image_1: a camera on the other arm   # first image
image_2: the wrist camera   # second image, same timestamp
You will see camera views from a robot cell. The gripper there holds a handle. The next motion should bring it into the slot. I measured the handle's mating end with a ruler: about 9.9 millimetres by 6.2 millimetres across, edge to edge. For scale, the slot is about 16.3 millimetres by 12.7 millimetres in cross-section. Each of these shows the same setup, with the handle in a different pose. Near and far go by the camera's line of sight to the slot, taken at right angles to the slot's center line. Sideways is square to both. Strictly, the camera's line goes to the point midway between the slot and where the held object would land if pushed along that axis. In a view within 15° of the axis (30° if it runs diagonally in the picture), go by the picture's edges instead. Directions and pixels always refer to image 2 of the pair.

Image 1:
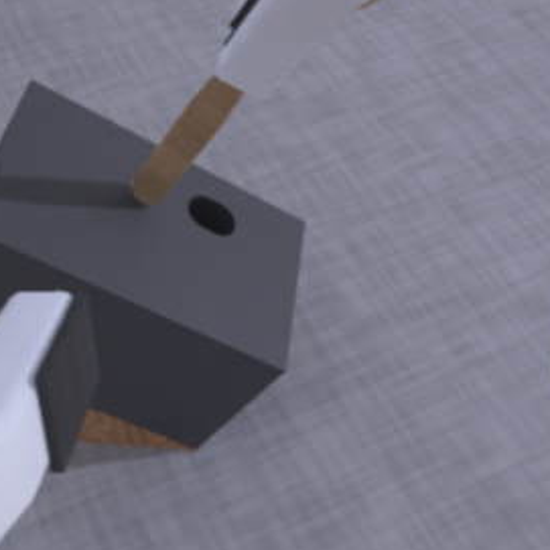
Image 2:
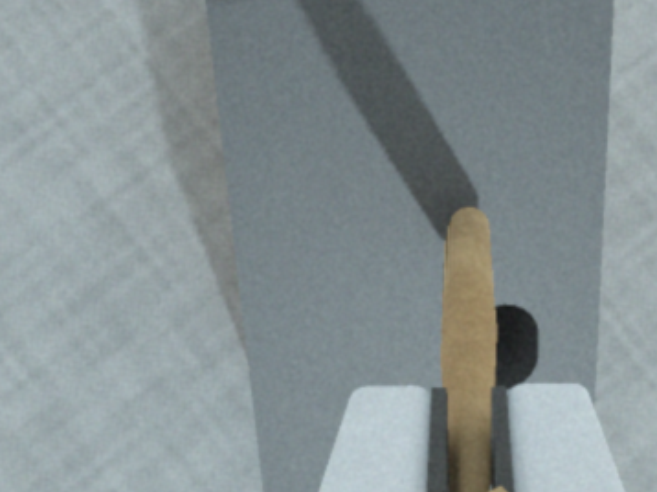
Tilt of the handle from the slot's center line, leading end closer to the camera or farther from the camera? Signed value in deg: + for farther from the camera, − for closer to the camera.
5.5
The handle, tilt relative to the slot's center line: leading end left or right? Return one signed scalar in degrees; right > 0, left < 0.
8.7
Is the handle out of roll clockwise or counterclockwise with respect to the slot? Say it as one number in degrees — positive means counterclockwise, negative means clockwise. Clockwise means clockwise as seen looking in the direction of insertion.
-14.9
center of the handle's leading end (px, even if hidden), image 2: [466, 229]
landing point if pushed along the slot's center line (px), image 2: [465, 228]
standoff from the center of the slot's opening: 0.05 cm

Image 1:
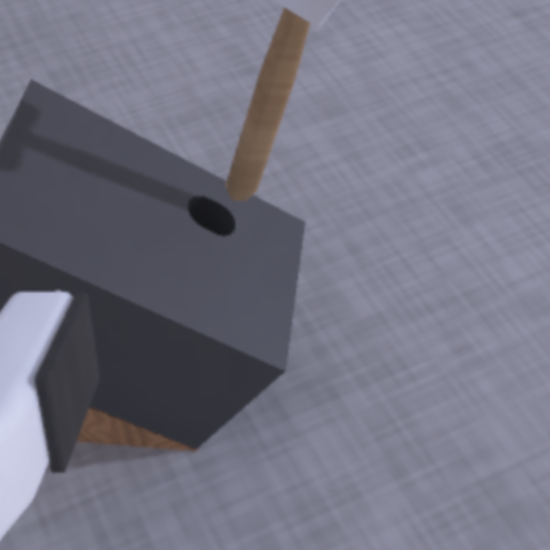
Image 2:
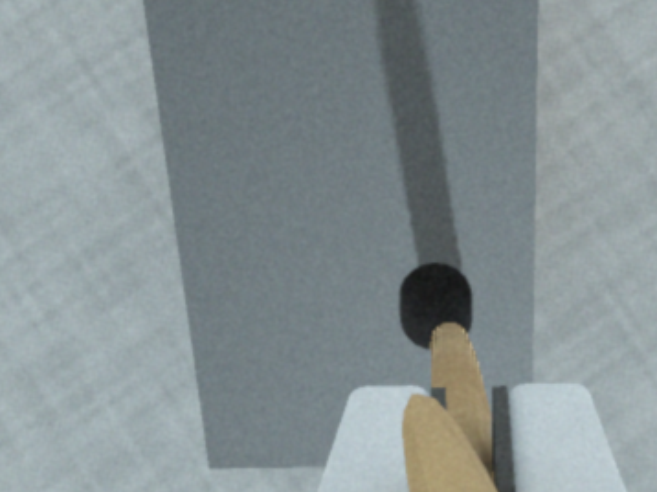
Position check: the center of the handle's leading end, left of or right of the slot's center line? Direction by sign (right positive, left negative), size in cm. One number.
0.32
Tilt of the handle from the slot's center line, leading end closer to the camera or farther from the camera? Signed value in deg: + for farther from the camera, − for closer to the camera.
16.5
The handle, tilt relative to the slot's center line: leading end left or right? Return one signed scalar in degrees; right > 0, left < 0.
-1.0
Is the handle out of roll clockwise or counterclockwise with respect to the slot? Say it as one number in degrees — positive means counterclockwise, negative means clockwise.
21.9
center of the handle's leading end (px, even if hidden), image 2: [453, 348]
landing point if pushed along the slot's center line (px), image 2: [453, 326]
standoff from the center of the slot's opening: 0.93 cm

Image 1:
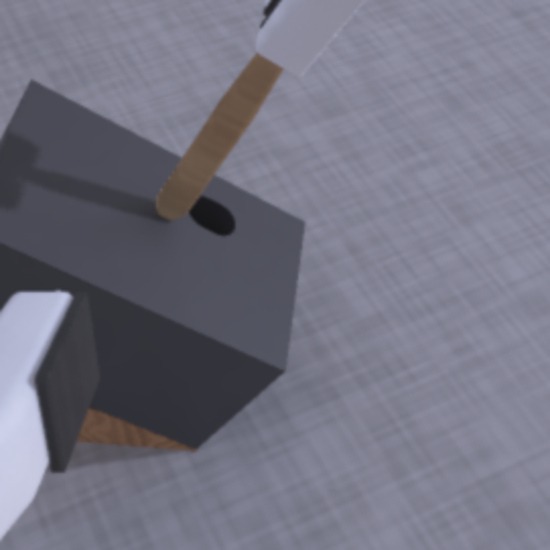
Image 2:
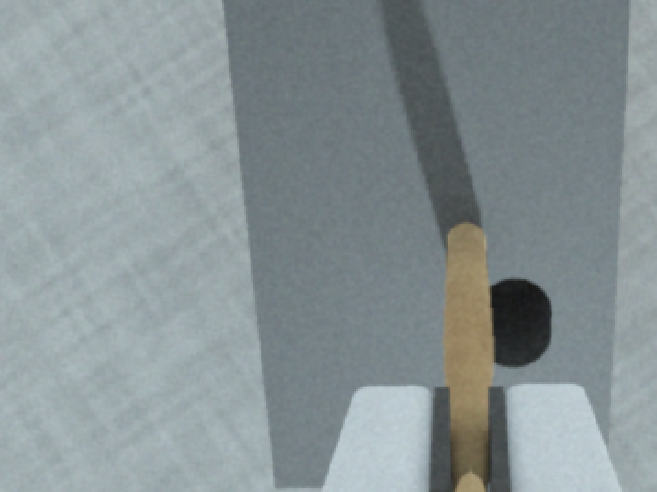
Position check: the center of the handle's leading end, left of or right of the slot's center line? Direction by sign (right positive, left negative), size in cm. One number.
-0.70
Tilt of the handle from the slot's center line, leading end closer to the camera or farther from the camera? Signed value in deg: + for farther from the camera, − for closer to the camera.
2.2
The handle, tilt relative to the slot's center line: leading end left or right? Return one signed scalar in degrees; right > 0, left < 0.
-0.2
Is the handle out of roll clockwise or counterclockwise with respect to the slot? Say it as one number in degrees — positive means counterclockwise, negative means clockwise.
0.0
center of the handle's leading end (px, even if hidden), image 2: [466, 245]
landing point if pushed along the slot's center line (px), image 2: [466, 245]
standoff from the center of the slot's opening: 0.03 cm

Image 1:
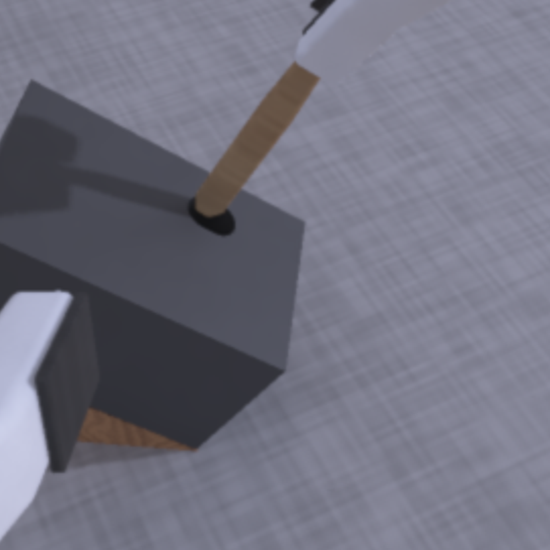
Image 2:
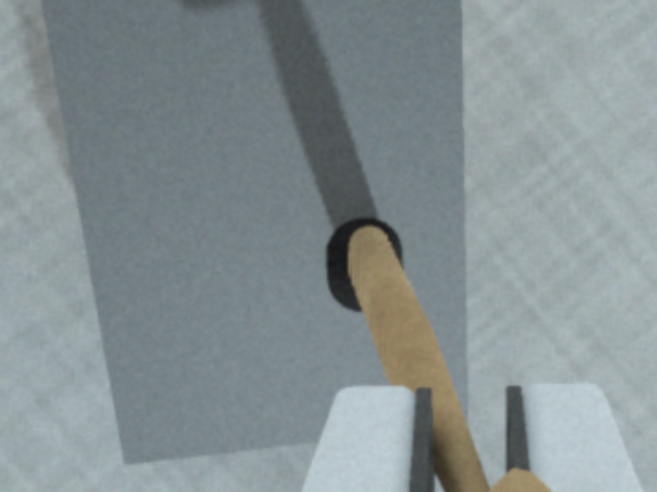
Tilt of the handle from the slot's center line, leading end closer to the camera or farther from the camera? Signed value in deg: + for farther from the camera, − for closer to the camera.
2.4
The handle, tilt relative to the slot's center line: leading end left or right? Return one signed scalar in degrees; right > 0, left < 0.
0.1
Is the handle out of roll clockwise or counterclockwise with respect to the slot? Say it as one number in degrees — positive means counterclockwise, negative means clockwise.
-6.1
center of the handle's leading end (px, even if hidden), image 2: [365, 249]
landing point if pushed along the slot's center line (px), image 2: [364, 248]
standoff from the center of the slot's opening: 0.08 cm
